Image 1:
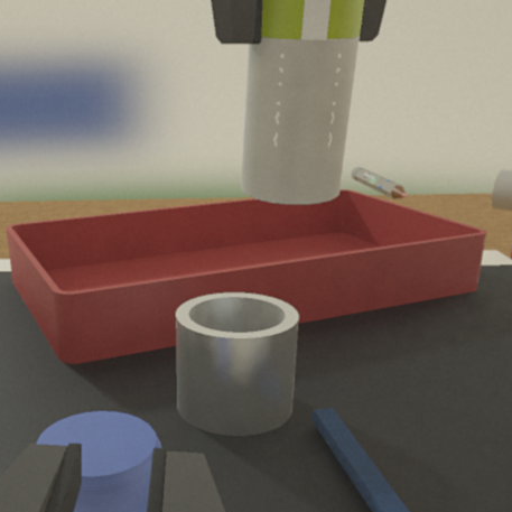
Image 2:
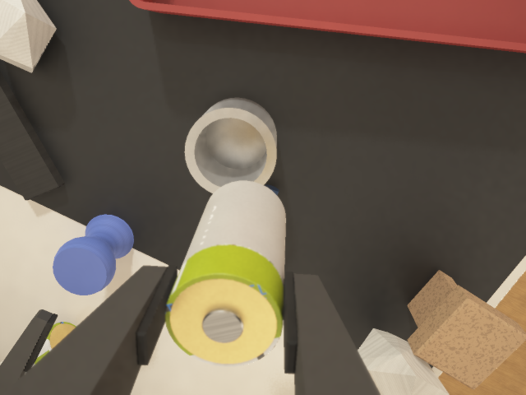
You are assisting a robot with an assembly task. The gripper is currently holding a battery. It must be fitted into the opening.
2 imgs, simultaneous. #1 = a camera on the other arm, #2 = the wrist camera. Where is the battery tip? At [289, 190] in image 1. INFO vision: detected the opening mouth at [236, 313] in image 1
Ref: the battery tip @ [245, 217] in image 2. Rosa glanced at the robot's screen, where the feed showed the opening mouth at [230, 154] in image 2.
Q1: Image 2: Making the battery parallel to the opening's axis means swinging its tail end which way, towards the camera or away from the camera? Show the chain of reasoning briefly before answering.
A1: If it were straight, the battery would be seen about 23° from end-on
It's seen about 28° from end-on
Its tail end leans 28 - 23 = 5° away from the camera, so its leading end points towards the camera
Answer: Towards
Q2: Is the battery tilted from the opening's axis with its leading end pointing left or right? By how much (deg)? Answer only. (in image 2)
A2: 0°
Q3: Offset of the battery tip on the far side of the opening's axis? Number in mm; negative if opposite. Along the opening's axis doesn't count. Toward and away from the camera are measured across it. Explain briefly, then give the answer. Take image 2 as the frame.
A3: Image 2: leading end at [245, 217], opening at [230, 154]
Image 1: leading end at [289, 190], opening at [236, 313]
Let g be the gap along the axis, d the offset away from image 2's camera, and s the offset to the right in image 2
s ≈ 11.1 mm
In image 2 it looks 16.8 mm out along the axis: 0.26 g + 0.96 d - 0.12 s = 16.8
In image 1 it looks 33.2 mm out along the axis: 0.93 g - 0.35 d + 0.11 s = 33.2
Solving: g = 37.7 mm, d = 8.7 mm
Answer: 8.7
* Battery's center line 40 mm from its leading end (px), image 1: [304, 25]
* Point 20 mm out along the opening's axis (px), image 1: [238, 248]
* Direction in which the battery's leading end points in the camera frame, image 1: [0.00, 0.87, 0.49]
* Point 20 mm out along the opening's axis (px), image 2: [224, 168]
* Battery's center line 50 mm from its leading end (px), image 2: [223, 323]
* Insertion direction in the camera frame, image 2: [0.03, -0.34, 0.94]
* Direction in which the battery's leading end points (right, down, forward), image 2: [0.05, -0.42, 0.91]
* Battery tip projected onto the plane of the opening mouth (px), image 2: [252, 181]
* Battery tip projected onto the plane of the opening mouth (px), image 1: [282, 320]
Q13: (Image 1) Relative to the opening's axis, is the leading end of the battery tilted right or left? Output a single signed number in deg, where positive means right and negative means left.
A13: -2
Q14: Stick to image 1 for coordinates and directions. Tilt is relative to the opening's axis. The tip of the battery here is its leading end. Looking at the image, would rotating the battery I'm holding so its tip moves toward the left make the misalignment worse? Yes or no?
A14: Yes
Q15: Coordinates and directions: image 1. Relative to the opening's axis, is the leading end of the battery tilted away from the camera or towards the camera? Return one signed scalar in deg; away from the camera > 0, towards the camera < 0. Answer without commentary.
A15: 5
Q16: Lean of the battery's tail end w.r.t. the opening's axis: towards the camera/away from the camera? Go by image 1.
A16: Towards
